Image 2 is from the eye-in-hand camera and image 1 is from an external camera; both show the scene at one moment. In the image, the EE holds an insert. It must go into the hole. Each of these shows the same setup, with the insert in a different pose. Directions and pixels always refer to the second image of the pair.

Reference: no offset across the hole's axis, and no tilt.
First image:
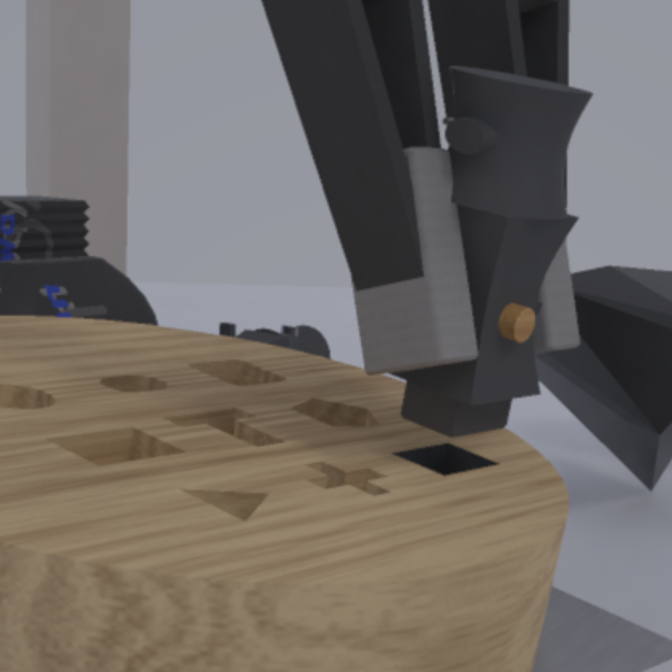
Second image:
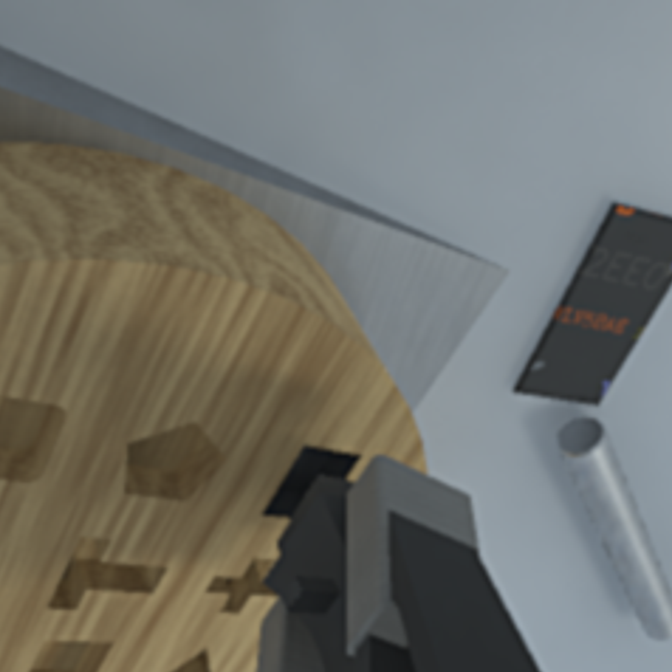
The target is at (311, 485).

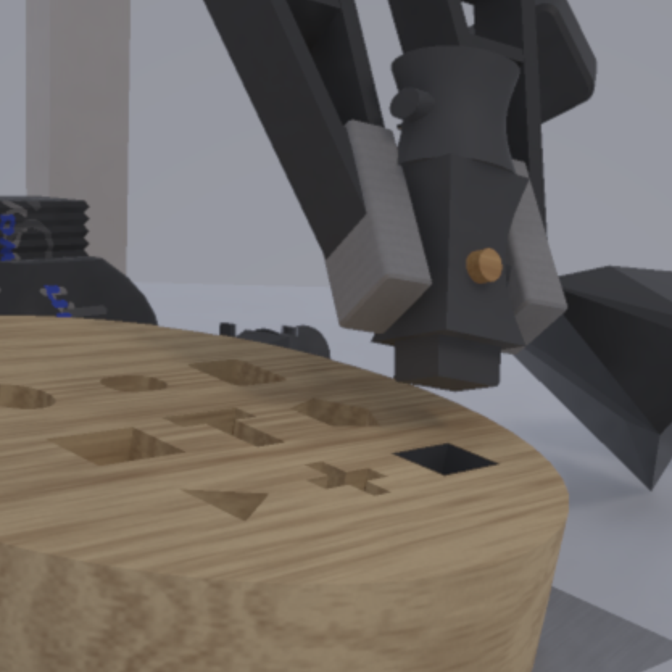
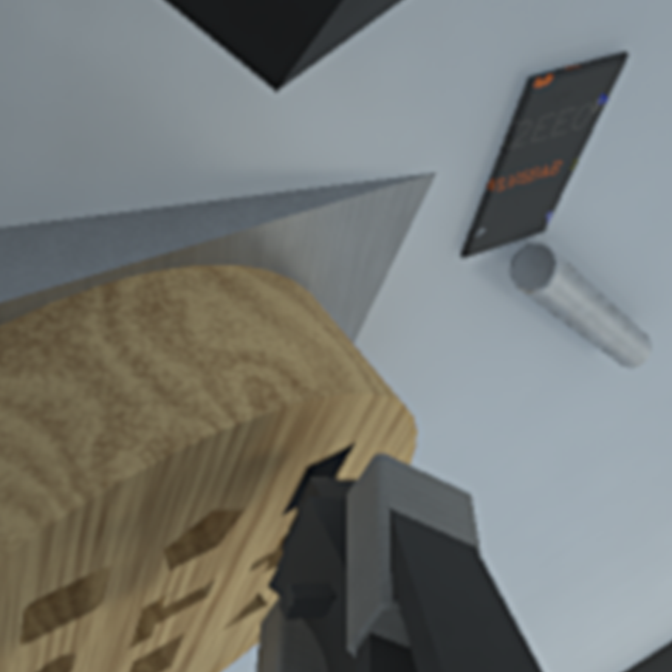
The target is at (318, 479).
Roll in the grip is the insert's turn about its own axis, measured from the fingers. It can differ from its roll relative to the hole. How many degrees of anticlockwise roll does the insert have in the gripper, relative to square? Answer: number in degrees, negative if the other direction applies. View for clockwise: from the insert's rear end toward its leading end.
8
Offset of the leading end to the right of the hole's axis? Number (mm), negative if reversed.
-2.2
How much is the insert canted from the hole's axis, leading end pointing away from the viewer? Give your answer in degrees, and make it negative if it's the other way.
23
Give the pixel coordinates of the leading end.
(325, 511)
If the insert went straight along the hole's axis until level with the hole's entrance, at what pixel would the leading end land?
(291, 468)

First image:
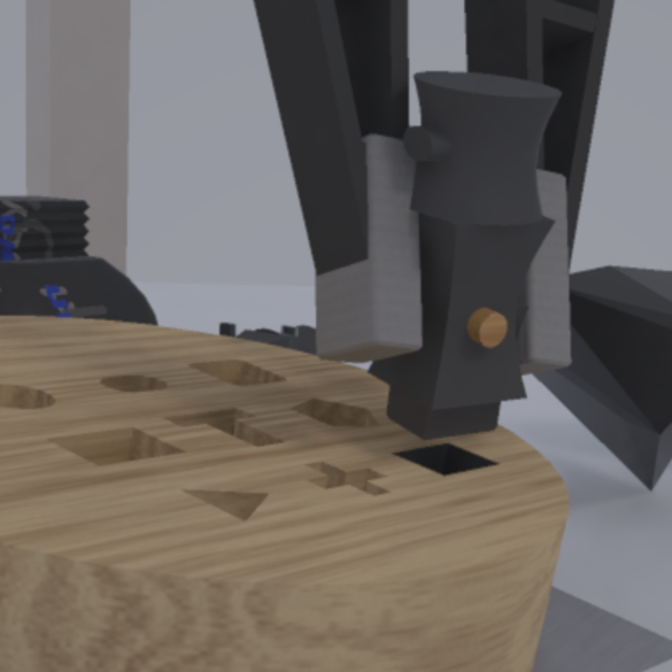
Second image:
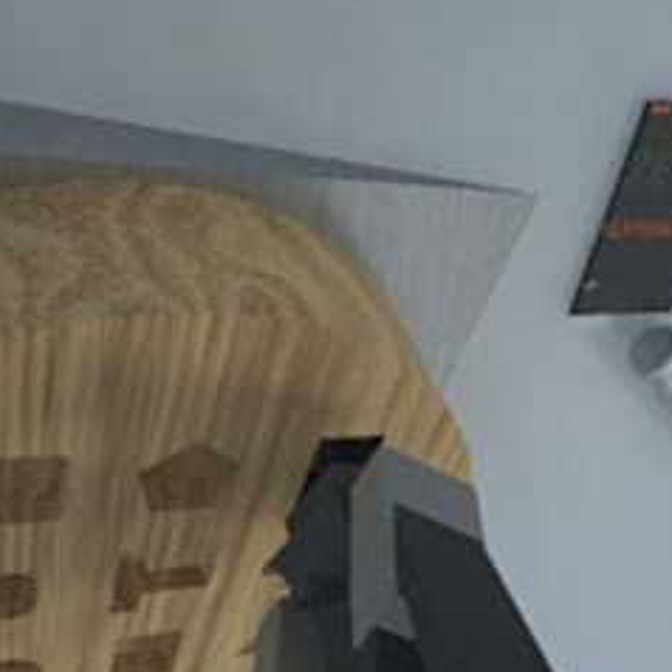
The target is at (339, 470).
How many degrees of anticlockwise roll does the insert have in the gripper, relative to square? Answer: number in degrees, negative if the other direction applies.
0
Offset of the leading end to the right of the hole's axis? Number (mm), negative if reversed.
-1.9
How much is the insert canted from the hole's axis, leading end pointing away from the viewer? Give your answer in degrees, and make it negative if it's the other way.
-5
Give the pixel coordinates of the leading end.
(335, 493)
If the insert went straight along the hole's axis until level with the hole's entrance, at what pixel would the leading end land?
(325, 469)

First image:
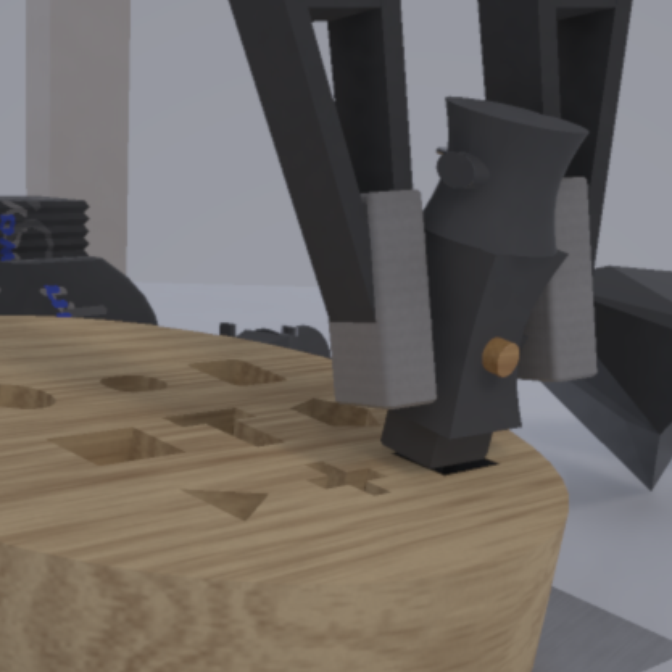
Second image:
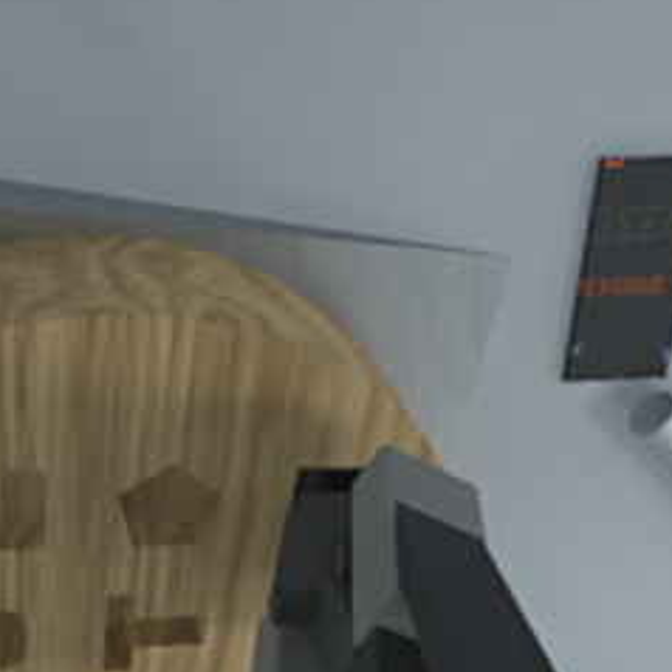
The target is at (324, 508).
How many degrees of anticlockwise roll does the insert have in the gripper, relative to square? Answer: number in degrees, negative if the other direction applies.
15
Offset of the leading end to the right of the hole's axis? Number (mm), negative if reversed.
-2.0
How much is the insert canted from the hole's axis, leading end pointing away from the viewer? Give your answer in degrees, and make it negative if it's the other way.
-1
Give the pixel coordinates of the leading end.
(319, 529)
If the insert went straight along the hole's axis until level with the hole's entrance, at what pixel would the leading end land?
(316, 524)
